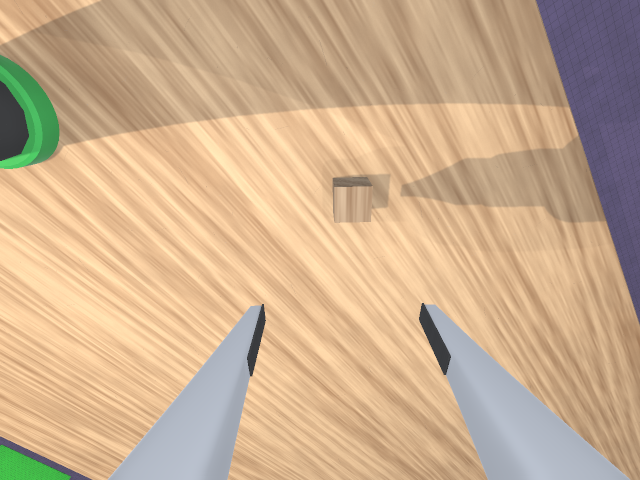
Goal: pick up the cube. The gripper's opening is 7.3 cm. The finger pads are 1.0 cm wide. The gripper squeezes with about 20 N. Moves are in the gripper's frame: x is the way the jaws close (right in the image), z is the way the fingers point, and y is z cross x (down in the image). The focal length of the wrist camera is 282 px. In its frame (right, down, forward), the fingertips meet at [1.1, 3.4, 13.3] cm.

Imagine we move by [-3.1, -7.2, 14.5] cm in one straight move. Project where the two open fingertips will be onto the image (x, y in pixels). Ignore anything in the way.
[249, 125] and [338, 124]

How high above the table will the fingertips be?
1.6 cm

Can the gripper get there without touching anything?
Yes.
